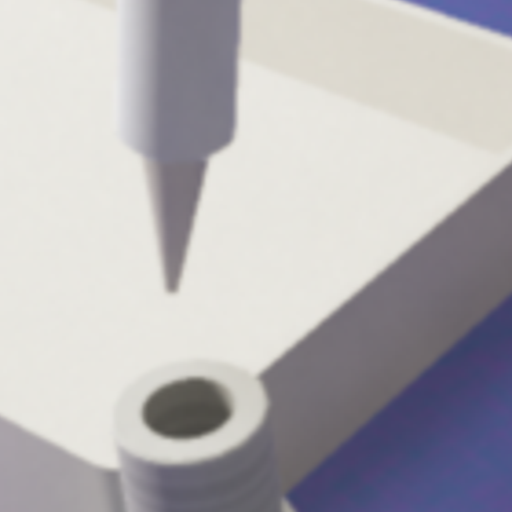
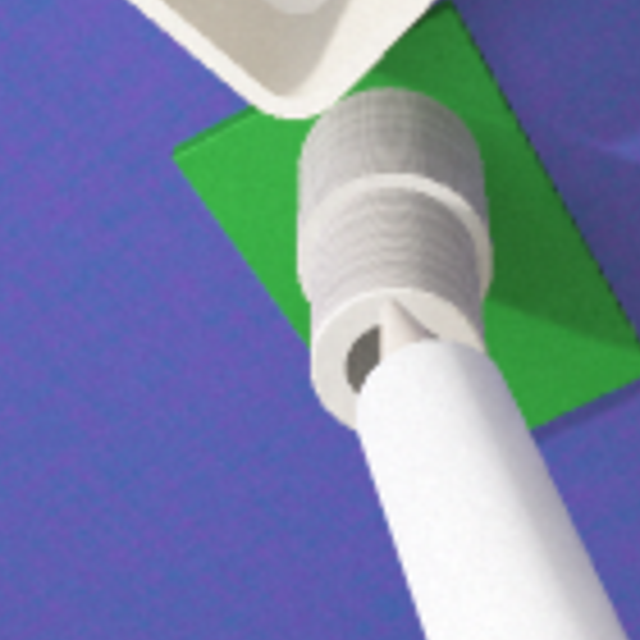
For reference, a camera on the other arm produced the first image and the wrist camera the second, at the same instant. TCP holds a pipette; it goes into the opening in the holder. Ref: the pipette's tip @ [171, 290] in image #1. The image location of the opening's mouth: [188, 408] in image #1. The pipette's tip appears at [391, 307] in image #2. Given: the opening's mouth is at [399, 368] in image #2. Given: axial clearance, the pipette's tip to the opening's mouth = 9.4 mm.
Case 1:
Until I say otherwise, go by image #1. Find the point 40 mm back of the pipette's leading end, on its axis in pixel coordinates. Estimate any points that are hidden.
[179, 27]
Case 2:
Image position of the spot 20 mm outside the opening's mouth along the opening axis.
[168, 292]
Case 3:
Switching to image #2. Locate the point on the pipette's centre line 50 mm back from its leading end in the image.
[485, 540]
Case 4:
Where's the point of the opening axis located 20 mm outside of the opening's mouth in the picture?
[402, 465]
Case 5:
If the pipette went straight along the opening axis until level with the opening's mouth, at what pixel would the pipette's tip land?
[390, 264]
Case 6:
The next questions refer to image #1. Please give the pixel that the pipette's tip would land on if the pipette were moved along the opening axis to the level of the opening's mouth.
[180, 343]
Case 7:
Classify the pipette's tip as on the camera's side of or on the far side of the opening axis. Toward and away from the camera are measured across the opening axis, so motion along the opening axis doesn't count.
far side
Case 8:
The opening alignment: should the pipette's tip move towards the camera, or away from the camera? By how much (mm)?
towards, 14 mm
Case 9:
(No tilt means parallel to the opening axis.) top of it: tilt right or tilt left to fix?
left
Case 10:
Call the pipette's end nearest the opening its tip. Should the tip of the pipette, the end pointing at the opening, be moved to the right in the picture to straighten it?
Yes
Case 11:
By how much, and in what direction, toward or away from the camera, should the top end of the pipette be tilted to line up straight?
5° toward the camera
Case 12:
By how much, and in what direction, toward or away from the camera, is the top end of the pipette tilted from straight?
5° away from the camera
